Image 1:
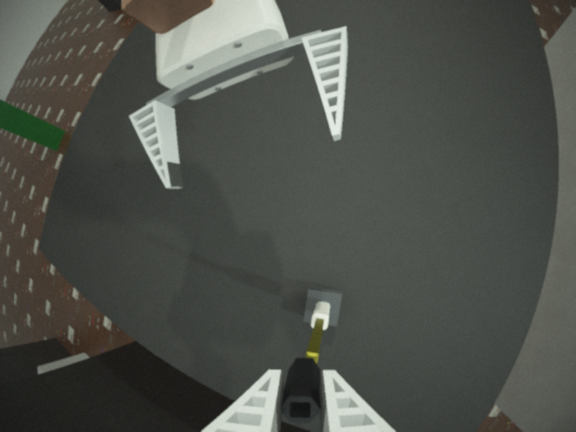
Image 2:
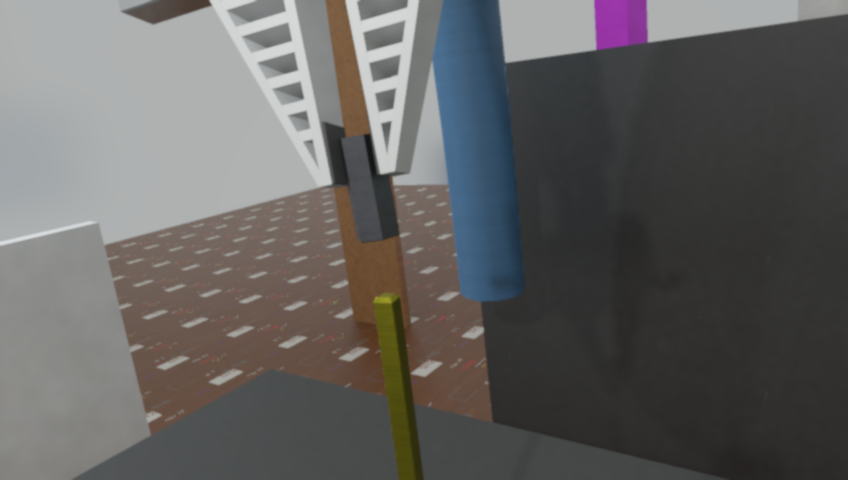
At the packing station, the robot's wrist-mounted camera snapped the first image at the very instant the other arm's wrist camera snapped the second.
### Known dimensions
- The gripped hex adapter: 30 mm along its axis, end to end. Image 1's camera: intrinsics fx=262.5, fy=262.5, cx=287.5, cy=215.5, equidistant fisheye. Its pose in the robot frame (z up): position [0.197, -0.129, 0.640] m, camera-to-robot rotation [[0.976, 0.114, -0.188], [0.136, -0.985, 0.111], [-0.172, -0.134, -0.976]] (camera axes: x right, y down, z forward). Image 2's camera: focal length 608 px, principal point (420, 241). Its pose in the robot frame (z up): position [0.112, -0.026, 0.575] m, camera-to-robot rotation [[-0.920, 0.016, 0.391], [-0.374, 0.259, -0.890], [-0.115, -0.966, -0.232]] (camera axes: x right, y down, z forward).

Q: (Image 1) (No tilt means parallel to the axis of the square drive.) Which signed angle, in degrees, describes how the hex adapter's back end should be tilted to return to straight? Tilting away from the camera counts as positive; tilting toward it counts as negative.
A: -2°
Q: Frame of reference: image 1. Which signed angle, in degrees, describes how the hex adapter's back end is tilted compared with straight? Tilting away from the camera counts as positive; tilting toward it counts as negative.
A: +2°
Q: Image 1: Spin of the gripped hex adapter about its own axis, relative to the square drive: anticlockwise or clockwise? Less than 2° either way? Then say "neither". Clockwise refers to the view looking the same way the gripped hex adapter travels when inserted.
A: anticlockwise
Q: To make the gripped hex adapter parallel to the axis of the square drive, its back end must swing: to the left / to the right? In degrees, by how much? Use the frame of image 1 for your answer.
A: left, 4°
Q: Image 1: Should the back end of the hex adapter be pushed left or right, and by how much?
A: Left, 4°
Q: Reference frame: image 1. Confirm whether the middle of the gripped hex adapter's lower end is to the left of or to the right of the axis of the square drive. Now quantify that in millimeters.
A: left, 1.9 mm
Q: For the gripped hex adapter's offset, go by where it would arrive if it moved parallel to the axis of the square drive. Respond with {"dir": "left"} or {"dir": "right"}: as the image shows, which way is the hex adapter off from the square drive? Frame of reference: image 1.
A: {"dir": "left"}
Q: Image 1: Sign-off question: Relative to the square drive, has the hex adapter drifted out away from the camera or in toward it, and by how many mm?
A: In toward the camera, 3.1 mm
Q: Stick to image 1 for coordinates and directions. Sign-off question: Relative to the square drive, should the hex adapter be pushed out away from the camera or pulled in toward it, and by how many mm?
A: Out away from the camera, 3.1 mm
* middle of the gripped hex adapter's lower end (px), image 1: (304, 369)
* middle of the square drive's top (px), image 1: (311, 359)
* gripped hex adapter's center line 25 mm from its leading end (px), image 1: (300, 402)
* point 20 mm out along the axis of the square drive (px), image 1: (307, 377)
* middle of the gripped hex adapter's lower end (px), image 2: (378, 237)
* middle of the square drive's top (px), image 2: (386, 295)
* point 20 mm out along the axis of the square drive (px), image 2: (377, 231)
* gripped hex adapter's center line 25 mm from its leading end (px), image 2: (362, 152)
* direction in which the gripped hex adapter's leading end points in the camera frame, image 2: [0.17, 0.97, 0.17]
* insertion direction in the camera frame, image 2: [0.12, 0.97, 0.23]
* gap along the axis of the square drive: 18.9 mm
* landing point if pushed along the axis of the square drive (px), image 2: (386, 299)
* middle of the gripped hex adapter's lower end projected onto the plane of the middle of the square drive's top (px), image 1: (308, 353)
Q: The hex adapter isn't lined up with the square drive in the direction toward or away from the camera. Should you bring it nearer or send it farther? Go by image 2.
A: Farther
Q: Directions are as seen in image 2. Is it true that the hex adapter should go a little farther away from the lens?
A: Yes
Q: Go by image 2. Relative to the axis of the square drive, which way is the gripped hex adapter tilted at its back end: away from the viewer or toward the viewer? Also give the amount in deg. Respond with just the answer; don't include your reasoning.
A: away, 4°
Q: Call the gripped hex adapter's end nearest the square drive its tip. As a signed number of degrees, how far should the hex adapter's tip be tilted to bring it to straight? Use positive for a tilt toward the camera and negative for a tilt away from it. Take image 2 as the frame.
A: -4°
